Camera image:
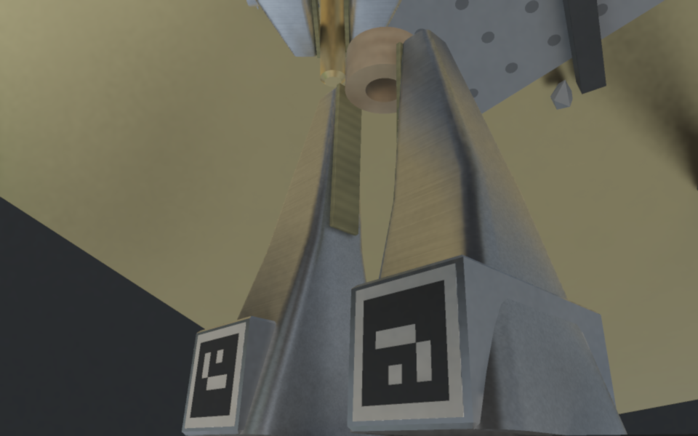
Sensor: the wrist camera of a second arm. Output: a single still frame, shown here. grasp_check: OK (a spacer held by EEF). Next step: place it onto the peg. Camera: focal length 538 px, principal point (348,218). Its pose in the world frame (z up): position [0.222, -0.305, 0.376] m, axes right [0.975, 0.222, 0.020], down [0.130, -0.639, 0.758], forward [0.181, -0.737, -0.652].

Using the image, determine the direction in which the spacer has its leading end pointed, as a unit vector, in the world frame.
[-0.01, 0.28, -0.96]
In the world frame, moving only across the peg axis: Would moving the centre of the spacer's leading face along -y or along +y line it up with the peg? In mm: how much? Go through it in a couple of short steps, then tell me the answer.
Move right ≈ -11.4 mm, along [0.97, 0.25, 0.01]
Move to the far side ≈ 17.9 mm, along [0.25, -0.91, -0.32]
y: -11.4 × 0.25 + 17.9 × -0.91 = -19.1 mm
So: 19.1 mm -y
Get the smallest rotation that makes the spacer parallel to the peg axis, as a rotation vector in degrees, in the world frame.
[2, 3, 1]
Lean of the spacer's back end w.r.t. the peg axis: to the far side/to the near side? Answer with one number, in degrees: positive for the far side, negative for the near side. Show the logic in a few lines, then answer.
If it were straight, the spacer would be seen about 51° from end-on
It's seen about 49° from end-on
Its back end leans 51 - 49 = 2° to the near side, so its leading end points to the far side
So: -2
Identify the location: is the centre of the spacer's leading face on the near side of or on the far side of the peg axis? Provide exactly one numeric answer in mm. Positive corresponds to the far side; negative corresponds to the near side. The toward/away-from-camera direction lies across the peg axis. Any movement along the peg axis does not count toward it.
-17.9
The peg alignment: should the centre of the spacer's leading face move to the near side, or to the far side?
far side
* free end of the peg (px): (333,81)
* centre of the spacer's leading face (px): (384,53)
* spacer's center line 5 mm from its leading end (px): (384,73)
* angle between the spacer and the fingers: 0°
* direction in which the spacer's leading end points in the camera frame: [0.03, -0.91, 0.41]
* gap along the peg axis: 6.7 mm
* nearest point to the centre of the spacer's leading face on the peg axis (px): (333,105)
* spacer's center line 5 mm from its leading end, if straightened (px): (385,74)
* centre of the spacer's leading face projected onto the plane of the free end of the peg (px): (383,27)
